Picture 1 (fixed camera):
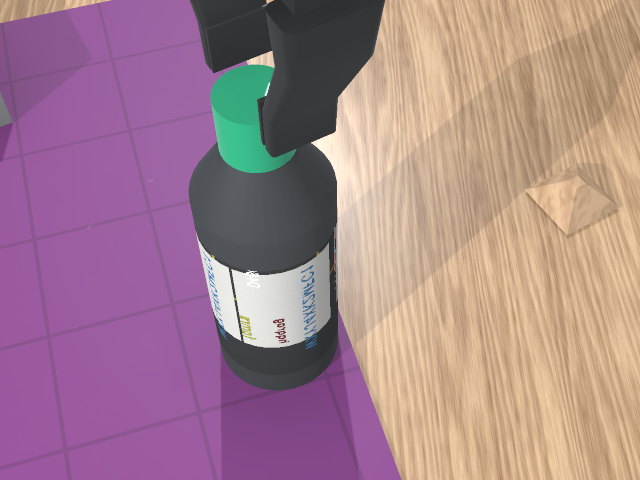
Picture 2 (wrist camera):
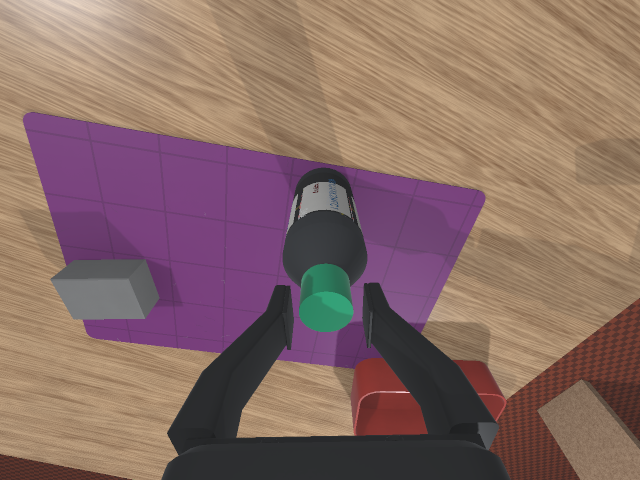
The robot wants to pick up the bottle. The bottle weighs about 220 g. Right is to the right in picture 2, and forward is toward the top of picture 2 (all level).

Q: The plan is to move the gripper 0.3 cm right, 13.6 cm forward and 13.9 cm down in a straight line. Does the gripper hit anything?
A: No
